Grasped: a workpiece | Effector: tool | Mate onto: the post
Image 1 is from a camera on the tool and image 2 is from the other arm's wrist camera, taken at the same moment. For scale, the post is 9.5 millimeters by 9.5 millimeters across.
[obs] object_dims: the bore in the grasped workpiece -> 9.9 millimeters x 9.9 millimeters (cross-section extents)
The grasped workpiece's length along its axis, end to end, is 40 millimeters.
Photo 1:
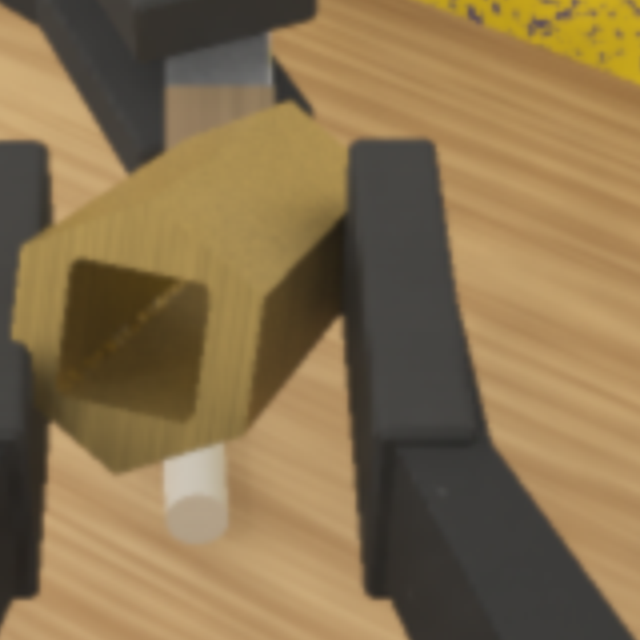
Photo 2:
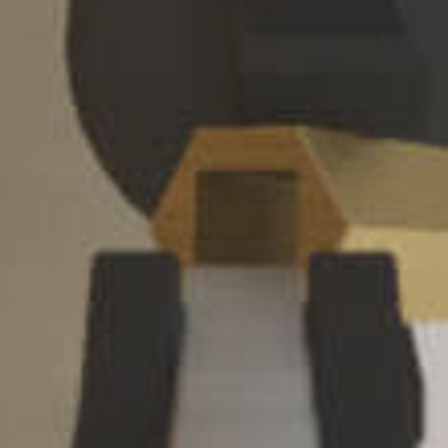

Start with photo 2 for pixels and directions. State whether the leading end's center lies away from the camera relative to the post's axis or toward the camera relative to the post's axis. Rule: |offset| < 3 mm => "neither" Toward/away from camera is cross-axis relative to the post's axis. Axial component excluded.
Toward
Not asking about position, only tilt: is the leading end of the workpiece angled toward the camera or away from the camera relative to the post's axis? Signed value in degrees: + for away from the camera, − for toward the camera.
-18
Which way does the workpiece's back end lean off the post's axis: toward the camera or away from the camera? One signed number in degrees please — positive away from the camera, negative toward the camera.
18
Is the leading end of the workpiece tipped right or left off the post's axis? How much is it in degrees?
Left, 27°
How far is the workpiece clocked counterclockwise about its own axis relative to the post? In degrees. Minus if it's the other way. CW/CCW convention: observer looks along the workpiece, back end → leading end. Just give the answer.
-4
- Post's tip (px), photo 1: [219, 127]
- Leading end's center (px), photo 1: [274, 211]
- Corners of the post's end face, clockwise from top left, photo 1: [165, 85], [273, 85], [271, 168], [166, 168]
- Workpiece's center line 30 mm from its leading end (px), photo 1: [174, 302]
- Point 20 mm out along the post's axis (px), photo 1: [221, 281]
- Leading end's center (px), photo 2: [245, 227]
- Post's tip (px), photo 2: [244, 323]
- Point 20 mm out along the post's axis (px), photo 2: [244, 250]
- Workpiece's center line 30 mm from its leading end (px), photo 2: [386, 234]
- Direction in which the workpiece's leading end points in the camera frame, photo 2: [-0.46, 0.00, -0.89]
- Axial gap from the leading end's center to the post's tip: 11.6 mm
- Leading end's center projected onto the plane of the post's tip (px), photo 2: [245, 268]
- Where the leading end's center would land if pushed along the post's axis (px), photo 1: [270, 126]
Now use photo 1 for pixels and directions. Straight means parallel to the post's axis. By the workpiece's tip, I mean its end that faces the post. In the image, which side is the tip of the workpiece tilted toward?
Right
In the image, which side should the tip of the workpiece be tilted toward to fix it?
Left
